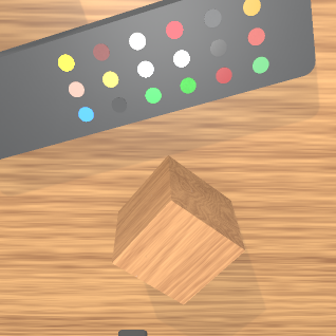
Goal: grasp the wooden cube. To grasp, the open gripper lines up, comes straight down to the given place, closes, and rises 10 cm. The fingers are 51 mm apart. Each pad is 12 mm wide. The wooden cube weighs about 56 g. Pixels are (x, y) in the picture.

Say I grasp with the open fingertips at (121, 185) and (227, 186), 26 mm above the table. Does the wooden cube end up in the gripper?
No.
